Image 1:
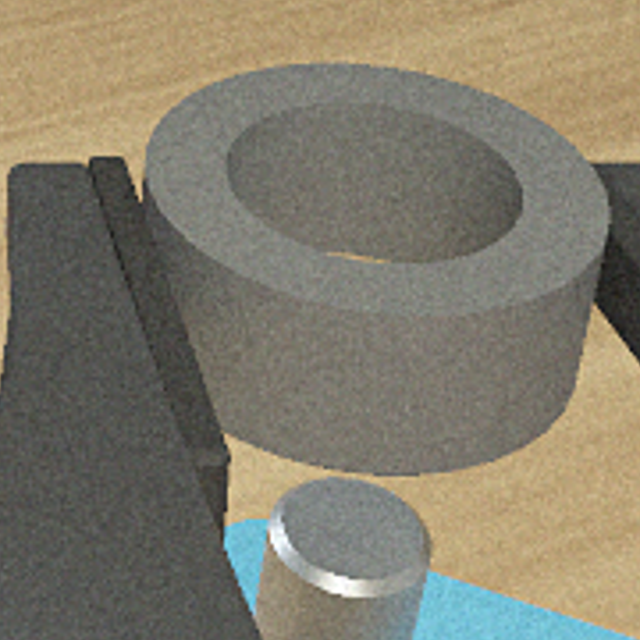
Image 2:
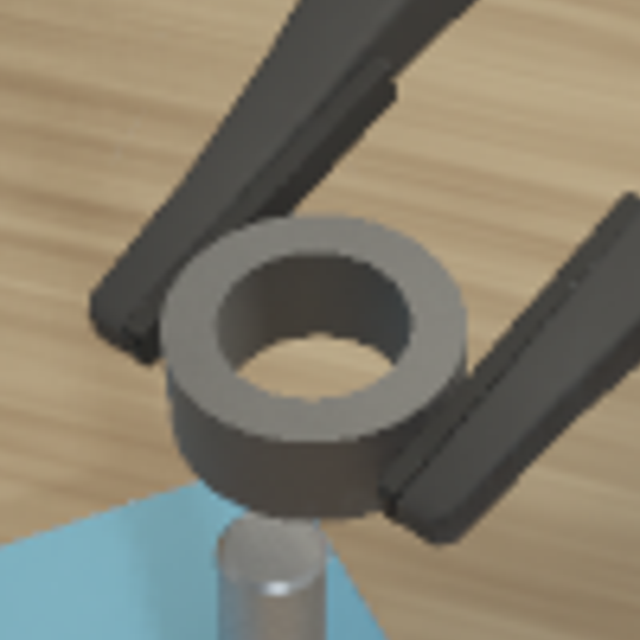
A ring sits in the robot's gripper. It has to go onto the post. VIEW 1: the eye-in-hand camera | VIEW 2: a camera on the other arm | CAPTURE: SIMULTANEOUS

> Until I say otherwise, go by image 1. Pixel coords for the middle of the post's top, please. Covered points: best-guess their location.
(351, 527)

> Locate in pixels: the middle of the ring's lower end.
(349, 334)

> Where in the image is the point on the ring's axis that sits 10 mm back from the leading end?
(370, 194)

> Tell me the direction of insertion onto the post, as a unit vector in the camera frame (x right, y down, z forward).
[0.00, 0.82, 0.57]

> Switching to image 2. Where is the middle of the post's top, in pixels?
(272, 546)

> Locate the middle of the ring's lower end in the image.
(317, 408)

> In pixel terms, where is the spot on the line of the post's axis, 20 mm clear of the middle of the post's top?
(272, 396)

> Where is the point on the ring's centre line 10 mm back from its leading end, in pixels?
(314, 332)

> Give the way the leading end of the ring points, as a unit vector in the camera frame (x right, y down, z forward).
[0.08, 0.52, 0.85]

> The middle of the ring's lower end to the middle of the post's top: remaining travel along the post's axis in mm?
18.8 mm

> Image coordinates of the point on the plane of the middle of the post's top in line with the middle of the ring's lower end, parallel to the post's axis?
(314, 548)

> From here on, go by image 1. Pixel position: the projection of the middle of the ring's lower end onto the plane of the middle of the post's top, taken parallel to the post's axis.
(309, 554)

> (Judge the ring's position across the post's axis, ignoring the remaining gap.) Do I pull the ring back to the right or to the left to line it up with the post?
right

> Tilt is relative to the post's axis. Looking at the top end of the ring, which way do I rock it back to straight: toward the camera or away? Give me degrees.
Toward the camera, 4°

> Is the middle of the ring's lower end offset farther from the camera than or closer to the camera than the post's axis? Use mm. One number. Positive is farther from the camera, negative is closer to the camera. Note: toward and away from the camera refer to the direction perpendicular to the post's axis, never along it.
-3.2
